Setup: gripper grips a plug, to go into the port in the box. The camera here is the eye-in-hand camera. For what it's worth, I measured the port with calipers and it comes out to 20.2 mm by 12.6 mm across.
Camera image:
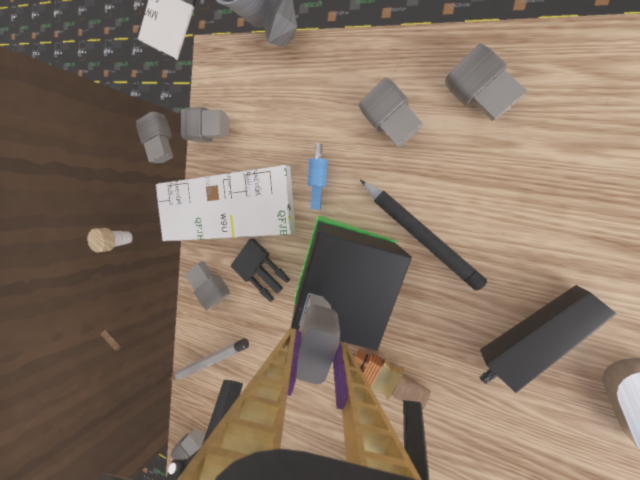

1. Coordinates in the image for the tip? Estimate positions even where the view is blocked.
(315, 313)

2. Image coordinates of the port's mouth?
(314, 312)

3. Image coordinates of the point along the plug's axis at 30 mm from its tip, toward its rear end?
(315, 345)

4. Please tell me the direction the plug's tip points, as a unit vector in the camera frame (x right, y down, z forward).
[-0.01, -0.22, 0.98]

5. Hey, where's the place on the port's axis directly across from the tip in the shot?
(314, 325)

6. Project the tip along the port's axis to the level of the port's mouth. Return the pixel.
(316, 300)

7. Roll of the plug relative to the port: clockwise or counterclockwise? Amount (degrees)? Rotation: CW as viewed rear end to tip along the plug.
clockwise, 2°

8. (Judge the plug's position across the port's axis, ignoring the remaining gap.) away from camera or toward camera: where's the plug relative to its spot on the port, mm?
toward camera, 7.5 mm

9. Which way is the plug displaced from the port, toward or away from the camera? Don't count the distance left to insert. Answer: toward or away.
toward
